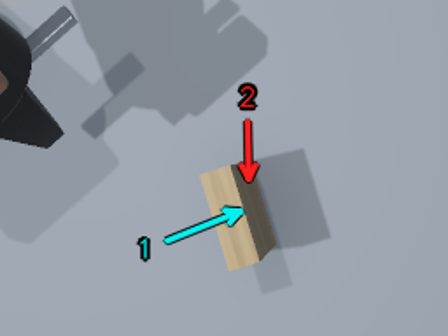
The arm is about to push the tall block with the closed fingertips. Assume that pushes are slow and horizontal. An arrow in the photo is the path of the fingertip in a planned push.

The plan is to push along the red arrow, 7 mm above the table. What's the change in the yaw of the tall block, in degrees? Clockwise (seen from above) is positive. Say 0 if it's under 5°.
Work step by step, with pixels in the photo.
The push goes from (247, 121) to (248, 179).
In the photo, it goes mostly down.
The center of mass is at (240, 212). Projected to the push's height, it's at (249, 207).
The push's line passes through the center of mass.
Pushing down, through the center of mass, slides it with almost no turn.
Answer: 0
